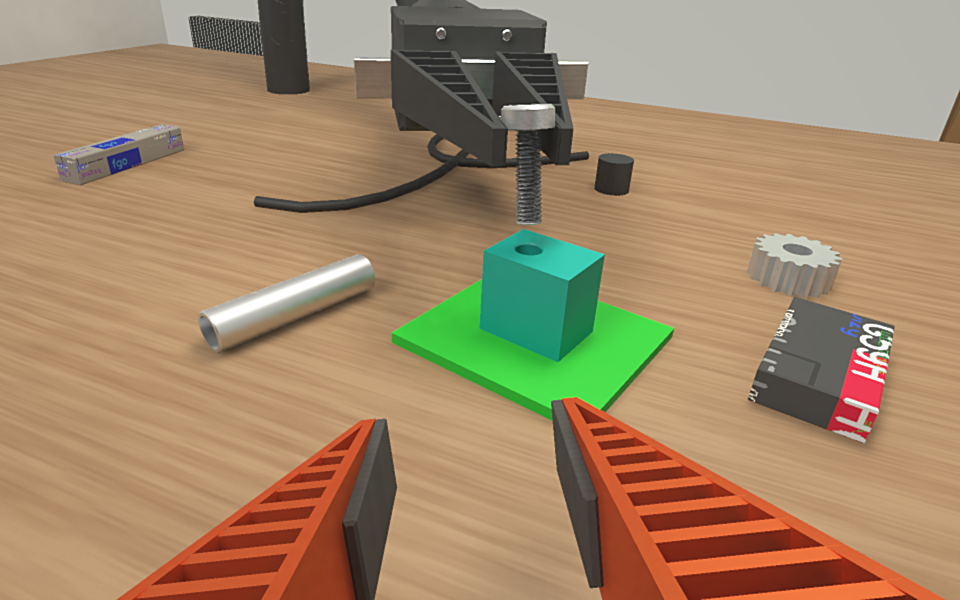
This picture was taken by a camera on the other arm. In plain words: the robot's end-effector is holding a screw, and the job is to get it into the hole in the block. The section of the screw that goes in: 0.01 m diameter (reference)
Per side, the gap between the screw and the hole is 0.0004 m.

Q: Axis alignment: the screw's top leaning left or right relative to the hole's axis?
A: left
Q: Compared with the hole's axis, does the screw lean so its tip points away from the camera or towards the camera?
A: towards
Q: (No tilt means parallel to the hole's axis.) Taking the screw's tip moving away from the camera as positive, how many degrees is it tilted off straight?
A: -11°
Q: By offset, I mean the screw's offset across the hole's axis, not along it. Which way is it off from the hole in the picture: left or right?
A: Left
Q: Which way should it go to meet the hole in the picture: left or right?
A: Right
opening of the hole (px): (528, 248)
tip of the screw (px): (529, 222)
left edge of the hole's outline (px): (515, 247)
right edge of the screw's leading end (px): (541, 222)
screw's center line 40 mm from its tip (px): (528, 111)
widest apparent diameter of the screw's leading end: 25 px
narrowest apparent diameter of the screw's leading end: 5 px
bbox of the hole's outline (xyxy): [515, 243, 542, 254]
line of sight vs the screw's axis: 78°
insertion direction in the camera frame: [-0.04, 0.87, 0.49]
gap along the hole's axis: 11.4 mm
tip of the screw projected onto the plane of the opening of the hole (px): (526, 250)
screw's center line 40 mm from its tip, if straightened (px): (538, 114)
